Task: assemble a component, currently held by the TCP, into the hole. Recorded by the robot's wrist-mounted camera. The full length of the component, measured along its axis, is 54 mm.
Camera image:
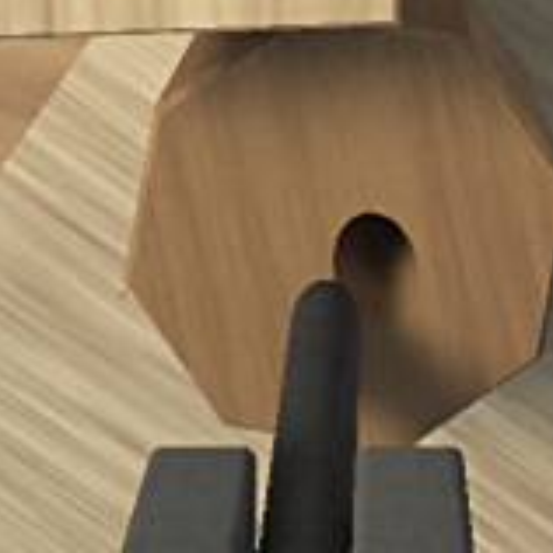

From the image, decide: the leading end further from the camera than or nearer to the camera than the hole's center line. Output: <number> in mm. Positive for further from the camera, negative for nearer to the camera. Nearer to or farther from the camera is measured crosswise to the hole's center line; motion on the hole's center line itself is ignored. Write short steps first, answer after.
Leading end at [325, 331], hole at [376, 269]
Gap along the axis ≈ 1.1 mm
Pushed straight in, it lands at [326, 324]
Its miss has a component of 56.2 px further from the camera
Scale that way ≈ 9.27 px/mm
Offset = 56.2 / 9.27 = 6.1 mm
=> +6.1

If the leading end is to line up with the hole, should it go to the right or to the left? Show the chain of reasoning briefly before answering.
Leading end at [325, 331], hole at [376, 269]
Gap along the axis ≈ 1.1 mm
Pushed straight in, it lands at [326, 324]
Its miss has a component of 47.5 px to the left
Scale that way ≈ 9.27 px/mm
Offset = 47.5 / 9.27 = 5.1 mm
=> right

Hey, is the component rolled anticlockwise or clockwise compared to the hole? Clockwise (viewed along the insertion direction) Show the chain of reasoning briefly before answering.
Across its leading end, its midline runs from [290, 331] to [360, 331]
Matched to the hole, that would run from [290, 338] to [360, 323]
So it's rolled about 12° clockwise
=> clockwise
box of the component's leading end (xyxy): [290, 279, 360, 382]
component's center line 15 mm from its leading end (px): [315, 448]
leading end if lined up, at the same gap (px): [376, 276]
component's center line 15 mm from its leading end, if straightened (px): [315, 448]
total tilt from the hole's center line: 0°
